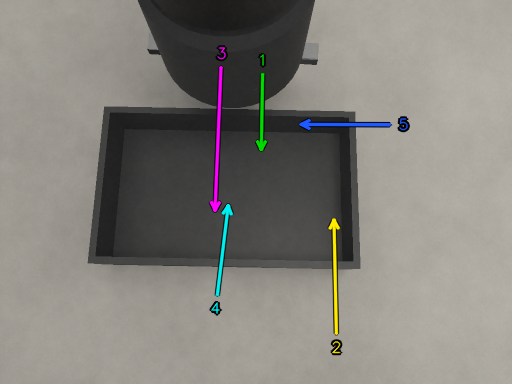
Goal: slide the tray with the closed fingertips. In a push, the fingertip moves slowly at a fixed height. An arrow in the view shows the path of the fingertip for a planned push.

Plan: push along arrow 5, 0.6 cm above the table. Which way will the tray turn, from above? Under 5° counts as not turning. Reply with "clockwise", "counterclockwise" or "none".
counterclockwise
